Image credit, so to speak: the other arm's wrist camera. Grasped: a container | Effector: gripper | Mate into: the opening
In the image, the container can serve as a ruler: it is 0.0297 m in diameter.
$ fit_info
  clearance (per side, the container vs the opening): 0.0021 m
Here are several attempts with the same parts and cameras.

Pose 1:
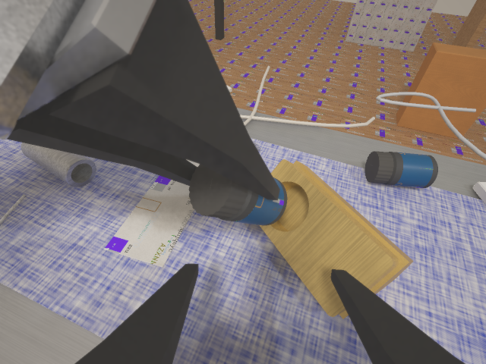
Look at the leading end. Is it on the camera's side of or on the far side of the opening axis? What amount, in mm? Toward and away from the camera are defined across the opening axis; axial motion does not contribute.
0 mm

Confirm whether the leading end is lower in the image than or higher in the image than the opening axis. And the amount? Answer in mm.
0 mm

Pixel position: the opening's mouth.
x=285, y=206

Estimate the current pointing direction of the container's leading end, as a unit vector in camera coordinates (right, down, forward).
[0.62, 0.20, 0.76]

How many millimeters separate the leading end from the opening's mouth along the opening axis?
22 mm

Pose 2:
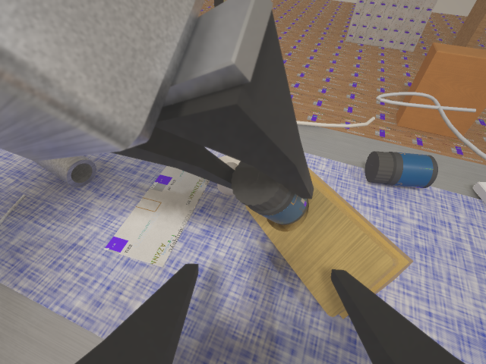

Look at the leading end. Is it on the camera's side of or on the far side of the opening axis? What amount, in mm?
camera's side, 2 mm

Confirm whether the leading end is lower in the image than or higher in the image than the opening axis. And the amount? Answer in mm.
higher, 2 mm

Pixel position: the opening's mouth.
x=285, y=206

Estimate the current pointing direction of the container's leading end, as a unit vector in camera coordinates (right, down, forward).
[0.45, 0.32, 0.83]

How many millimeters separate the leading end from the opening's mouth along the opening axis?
3 mm

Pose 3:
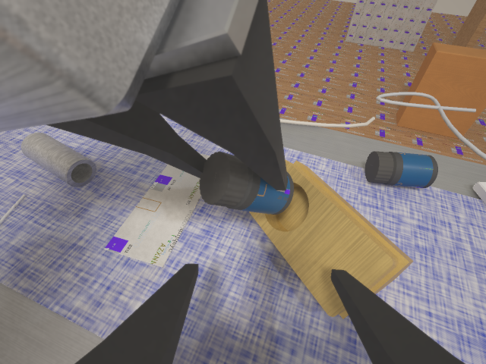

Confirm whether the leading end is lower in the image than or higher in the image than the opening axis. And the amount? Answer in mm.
higher, 7 mm

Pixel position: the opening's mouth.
x=285, y=206

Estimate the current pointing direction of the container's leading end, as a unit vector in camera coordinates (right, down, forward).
[0.75, 0.17, 0.63]

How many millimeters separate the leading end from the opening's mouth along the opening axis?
12 mm

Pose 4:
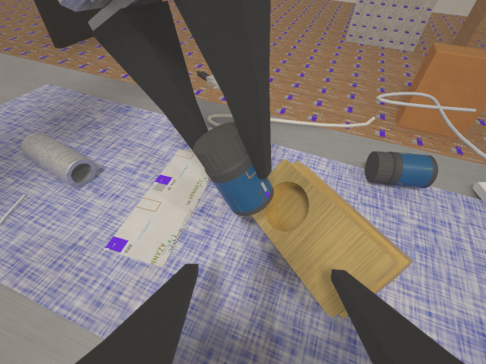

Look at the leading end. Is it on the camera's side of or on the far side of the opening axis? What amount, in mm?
far side, 11 mm

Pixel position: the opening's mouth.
x=285, y=206

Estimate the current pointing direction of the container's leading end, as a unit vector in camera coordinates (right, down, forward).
[0.42, 0.71, 0.56]

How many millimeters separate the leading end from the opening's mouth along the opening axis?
21 mm

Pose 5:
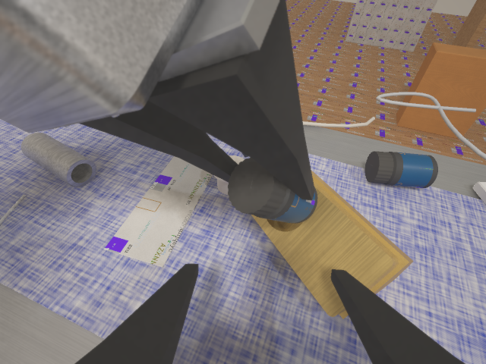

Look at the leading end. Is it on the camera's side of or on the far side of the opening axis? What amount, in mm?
camera's side, 10 mm

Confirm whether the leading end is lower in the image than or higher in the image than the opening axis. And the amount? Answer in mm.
higher, 6 mm

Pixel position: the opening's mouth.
x=285, y=206

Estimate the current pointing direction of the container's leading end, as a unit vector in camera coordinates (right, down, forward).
[0.62, 0.20, 0.76]

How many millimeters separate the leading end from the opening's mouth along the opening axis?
6 mm

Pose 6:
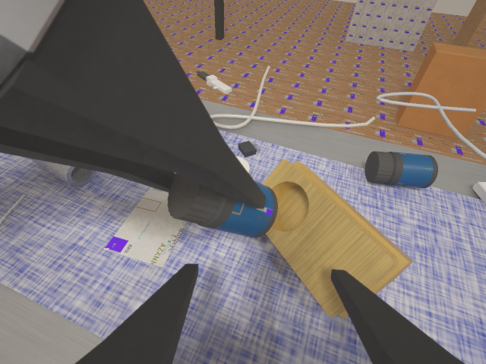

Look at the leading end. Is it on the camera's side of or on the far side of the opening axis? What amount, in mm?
camera's side, 4 mm

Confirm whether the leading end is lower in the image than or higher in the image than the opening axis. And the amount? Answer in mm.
lower, 7 mm

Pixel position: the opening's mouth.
x=285, y=206

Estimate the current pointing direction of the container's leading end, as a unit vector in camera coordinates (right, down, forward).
[0.74, 0.29, 0.61]

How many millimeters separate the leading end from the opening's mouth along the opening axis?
33 mm

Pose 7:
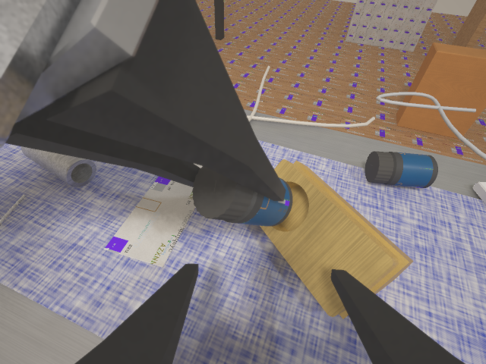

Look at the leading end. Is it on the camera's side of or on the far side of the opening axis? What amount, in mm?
camera's side, 4 mm

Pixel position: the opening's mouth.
x=285, y=206

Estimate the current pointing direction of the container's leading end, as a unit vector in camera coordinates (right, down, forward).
[0.62, 0.19, 0.76]

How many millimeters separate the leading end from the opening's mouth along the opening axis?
23 mm

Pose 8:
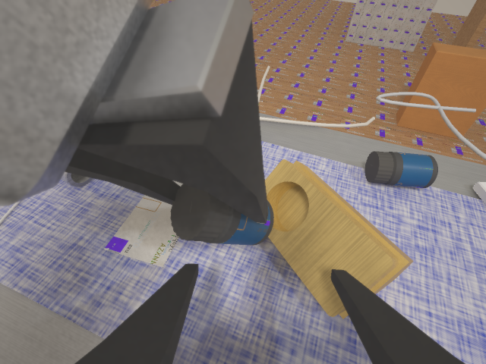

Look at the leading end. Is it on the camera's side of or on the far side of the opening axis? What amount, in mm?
far side, 3 mm

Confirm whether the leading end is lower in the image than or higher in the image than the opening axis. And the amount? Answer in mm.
lower, 12 mm

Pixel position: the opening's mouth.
x=285, y=206

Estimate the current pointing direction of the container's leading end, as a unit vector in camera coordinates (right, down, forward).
[0.64, 0.21, 0.74]

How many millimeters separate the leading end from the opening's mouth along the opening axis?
27 mm
